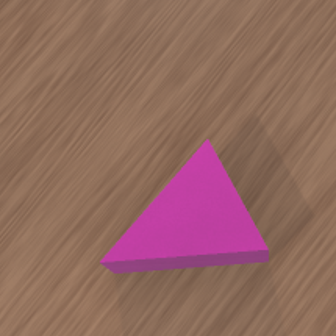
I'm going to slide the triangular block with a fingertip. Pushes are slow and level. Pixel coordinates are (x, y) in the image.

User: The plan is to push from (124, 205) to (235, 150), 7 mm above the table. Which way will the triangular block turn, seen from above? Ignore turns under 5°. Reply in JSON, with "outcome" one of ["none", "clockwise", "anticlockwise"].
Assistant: {"outcome": "clockwise"}
